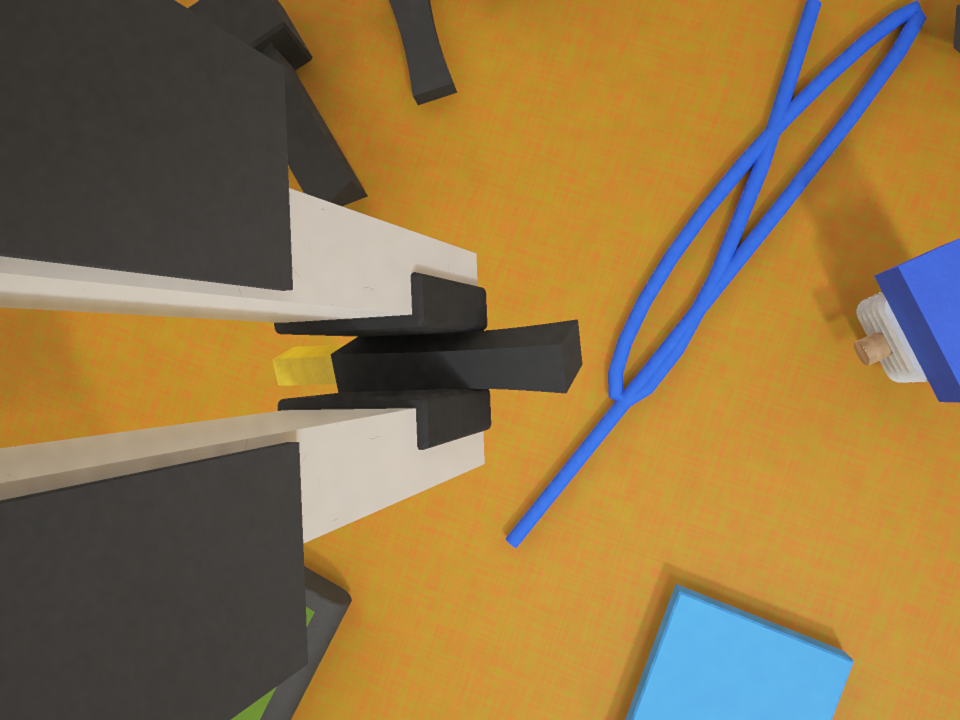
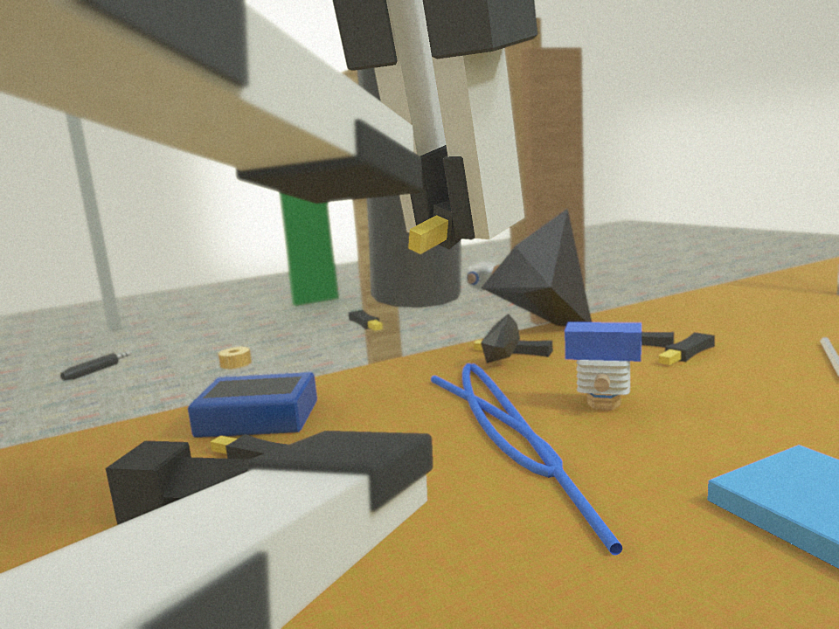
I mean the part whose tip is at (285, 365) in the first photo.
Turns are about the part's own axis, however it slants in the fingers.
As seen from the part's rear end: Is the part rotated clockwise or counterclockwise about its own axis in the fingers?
Counterclockwise

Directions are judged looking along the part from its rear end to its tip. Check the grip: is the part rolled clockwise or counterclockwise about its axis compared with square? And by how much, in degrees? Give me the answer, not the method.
Counterclockwise, 17.6°

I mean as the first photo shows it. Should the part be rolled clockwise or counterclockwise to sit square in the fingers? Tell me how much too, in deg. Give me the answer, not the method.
Clockwise, 17.6°
